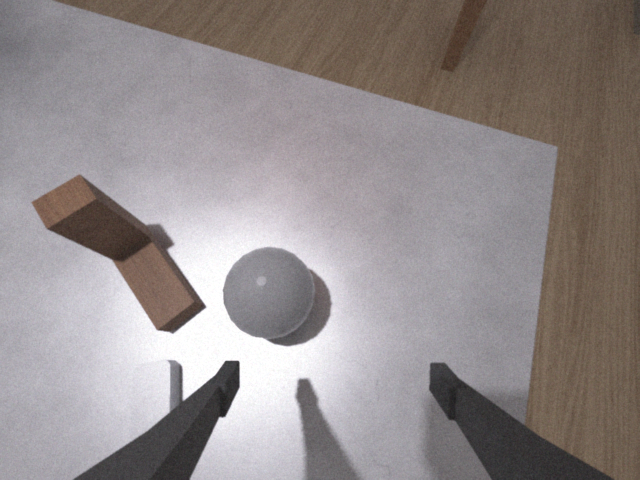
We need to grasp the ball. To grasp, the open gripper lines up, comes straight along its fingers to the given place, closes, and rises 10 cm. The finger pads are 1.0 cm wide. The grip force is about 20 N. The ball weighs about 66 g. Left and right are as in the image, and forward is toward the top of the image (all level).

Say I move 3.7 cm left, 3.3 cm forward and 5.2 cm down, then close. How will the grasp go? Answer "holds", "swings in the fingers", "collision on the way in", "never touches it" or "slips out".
holds

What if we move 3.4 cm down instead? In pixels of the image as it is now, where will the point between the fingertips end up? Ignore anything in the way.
(331, 371)

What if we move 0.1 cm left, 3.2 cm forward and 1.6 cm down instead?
(329, 306)
